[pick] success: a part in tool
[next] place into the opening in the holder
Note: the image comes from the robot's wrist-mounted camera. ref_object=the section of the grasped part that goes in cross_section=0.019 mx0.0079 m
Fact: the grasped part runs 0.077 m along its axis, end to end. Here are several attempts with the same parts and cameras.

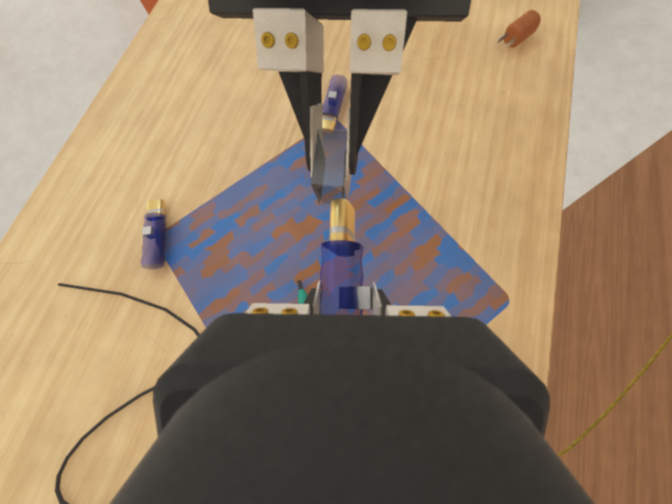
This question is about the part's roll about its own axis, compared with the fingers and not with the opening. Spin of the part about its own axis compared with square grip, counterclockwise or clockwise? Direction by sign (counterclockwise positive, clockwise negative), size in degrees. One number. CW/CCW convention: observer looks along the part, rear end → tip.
16

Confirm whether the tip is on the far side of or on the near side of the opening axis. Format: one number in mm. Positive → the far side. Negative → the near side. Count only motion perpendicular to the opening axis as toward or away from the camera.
3.2

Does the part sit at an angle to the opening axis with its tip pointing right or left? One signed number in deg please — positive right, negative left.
-5

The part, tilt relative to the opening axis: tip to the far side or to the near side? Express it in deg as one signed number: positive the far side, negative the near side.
1

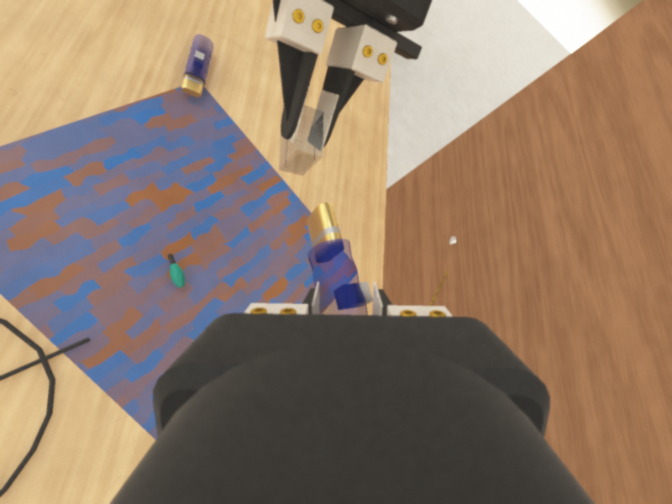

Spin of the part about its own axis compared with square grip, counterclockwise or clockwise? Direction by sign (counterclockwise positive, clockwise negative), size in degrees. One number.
-29

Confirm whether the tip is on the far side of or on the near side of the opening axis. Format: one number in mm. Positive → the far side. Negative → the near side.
-8.8

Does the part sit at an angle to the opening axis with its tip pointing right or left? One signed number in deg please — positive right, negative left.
-13

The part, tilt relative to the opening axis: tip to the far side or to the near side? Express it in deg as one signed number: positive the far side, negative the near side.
10

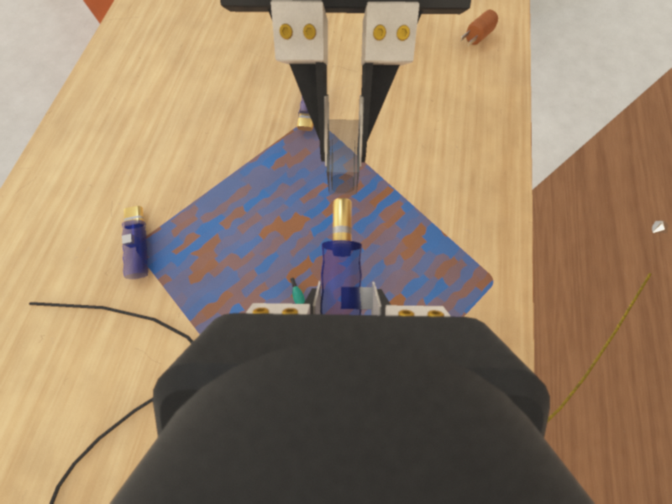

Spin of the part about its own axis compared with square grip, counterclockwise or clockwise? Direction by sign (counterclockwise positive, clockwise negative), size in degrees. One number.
0

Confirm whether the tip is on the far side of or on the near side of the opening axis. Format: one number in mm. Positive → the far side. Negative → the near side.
0.0

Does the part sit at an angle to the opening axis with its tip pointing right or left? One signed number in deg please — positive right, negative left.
0

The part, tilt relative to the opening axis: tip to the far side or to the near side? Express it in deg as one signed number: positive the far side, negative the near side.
0

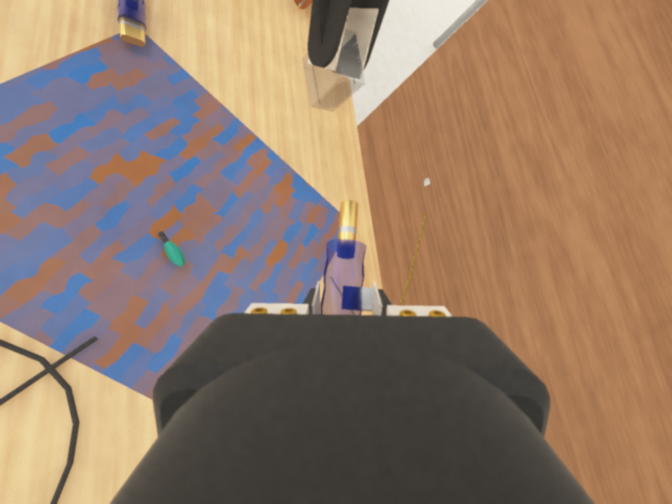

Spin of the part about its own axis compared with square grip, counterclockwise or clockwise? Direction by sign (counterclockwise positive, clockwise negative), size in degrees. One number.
0

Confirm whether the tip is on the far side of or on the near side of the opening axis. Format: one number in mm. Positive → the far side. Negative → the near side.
1.7

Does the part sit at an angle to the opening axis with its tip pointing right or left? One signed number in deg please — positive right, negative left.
13

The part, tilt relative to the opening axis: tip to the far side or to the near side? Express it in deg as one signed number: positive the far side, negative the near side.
14

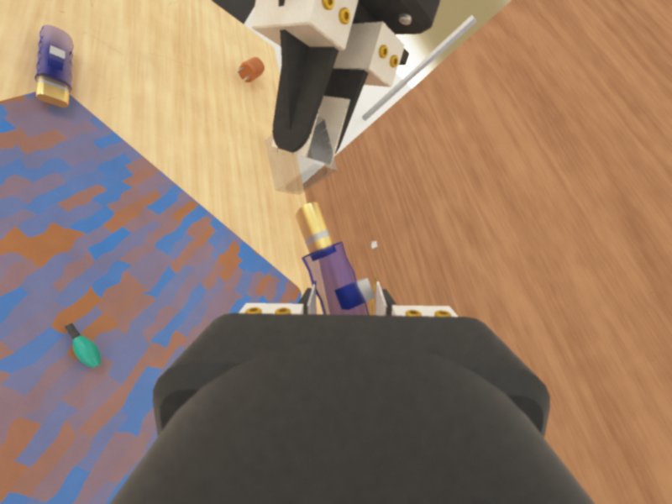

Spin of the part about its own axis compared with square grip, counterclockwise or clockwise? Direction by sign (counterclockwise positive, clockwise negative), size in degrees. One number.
-20

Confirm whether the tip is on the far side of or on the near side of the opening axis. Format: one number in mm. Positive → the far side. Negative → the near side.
2.7

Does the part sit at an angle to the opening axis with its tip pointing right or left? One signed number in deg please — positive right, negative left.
-8

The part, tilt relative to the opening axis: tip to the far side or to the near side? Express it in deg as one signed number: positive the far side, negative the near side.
-9

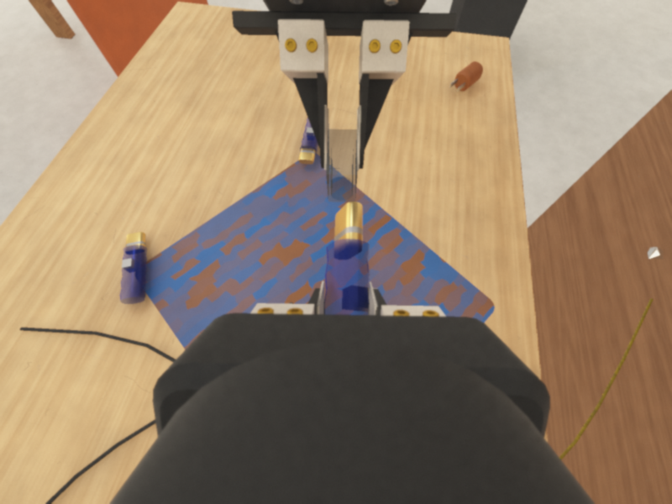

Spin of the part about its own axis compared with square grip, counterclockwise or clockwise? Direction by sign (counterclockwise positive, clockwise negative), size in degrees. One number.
-25

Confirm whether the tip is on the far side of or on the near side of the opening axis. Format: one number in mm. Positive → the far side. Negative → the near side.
1.8

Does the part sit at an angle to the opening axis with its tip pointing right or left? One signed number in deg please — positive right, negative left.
1

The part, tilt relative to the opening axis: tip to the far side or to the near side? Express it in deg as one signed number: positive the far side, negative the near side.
0

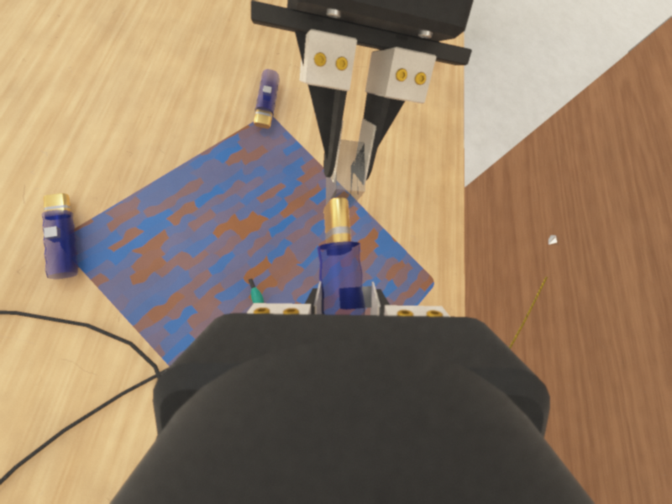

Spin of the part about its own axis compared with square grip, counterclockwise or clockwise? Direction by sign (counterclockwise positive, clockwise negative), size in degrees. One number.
-16

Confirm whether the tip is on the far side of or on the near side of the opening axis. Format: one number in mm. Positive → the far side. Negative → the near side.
-14.9

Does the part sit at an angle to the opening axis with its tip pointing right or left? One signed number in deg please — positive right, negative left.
-4

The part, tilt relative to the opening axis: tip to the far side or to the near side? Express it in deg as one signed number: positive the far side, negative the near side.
-3

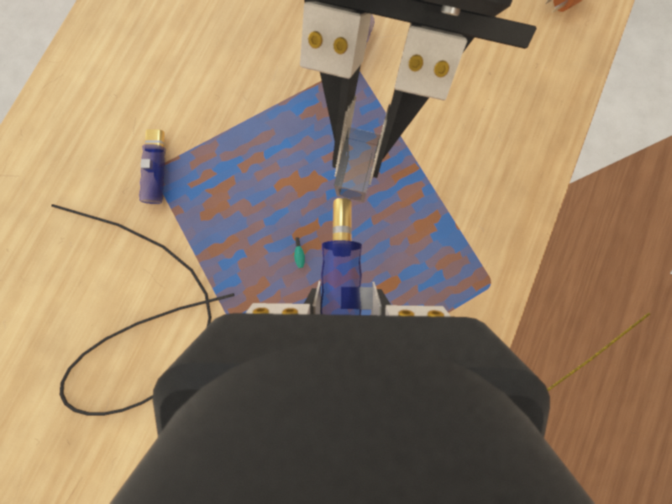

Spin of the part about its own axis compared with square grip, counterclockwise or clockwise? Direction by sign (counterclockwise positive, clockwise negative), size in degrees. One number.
0

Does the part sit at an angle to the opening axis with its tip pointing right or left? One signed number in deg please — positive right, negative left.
-12

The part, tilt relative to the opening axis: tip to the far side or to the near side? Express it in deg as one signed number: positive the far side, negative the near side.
12
